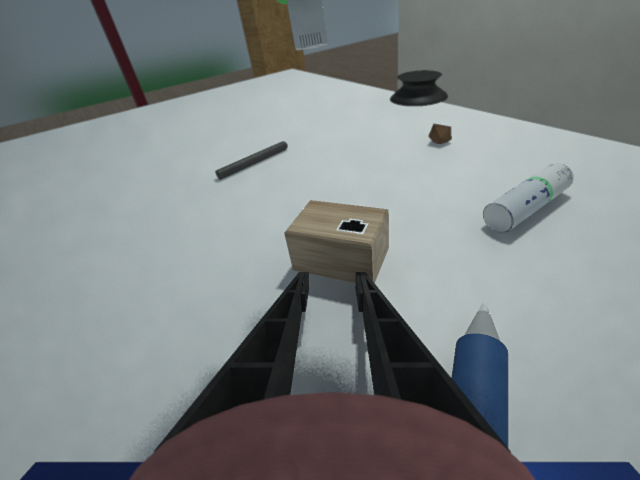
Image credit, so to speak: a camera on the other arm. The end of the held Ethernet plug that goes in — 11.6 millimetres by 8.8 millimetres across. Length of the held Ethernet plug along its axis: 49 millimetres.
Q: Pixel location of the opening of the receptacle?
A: (352, 226)
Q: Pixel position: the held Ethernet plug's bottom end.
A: (312, 47)
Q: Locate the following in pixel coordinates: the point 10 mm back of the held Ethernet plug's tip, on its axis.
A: (306, 15)
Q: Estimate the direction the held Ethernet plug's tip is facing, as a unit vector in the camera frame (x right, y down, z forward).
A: [0.16, 0.89, 0.43]
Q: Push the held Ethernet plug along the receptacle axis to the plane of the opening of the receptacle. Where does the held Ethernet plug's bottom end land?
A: (333, 223)
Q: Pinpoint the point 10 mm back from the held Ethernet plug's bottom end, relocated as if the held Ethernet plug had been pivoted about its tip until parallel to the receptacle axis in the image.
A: (308, 14)
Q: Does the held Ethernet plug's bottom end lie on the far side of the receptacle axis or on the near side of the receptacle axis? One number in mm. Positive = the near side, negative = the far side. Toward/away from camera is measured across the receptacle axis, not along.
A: -4
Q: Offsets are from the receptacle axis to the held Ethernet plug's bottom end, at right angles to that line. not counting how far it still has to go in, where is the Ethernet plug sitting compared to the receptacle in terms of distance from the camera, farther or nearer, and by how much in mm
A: farther, 4 mm
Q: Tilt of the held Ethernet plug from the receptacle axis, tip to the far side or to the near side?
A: near side
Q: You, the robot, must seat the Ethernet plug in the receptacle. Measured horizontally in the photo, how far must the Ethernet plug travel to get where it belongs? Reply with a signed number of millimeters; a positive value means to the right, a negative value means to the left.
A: +9 mm
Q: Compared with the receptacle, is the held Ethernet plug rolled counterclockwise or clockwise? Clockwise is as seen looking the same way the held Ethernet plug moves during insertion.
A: counterclockwise
